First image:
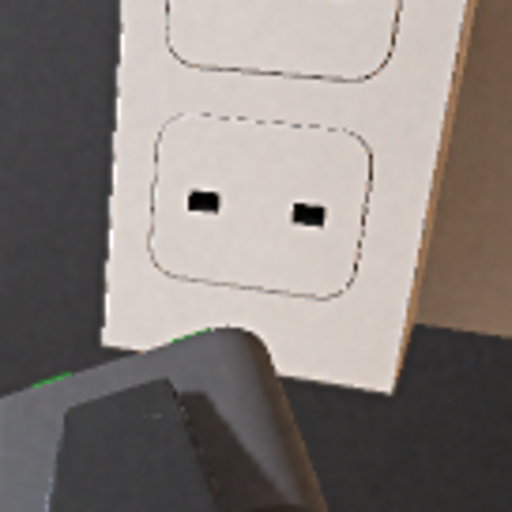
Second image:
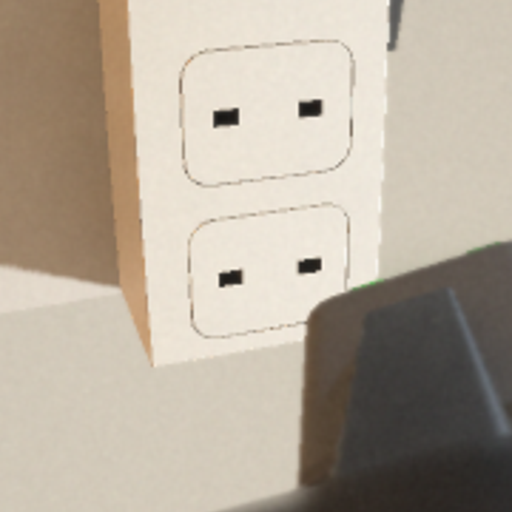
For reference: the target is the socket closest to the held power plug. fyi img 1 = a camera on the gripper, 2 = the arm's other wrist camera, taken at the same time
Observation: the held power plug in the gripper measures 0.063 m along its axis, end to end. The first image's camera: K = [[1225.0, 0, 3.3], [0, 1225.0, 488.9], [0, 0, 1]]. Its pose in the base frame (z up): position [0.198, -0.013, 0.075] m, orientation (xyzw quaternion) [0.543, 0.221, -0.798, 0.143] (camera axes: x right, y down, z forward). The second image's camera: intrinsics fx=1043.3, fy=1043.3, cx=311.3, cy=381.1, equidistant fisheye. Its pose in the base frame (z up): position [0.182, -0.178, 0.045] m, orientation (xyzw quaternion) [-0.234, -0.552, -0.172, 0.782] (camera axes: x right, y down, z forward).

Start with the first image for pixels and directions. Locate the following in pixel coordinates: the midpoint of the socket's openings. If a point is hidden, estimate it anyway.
[255, 208]

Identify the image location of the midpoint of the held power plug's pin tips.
[123, 366]

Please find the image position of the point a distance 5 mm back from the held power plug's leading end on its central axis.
[125, 381]

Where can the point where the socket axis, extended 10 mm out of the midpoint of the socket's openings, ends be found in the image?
[245, 222]

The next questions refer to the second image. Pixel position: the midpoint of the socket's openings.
[268, 113]

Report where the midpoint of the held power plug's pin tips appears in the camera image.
[427, 273]

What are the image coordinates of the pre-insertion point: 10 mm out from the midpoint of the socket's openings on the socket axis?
[281, 125]

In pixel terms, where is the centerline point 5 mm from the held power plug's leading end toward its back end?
[429, 285]

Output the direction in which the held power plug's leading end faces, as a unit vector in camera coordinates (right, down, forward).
[0.02, -0.53, 0.85]

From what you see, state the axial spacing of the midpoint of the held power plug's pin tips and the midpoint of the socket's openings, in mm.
89 mm

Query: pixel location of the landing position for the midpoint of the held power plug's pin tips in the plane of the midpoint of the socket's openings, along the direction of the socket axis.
[276, 116]

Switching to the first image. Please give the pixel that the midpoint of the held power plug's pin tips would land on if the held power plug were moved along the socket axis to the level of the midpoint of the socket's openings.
[246, 202]

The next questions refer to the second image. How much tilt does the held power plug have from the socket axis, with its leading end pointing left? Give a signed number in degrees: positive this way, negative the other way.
-21

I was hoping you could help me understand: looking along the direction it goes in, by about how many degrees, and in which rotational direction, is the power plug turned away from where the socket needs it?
21° counterclockwise
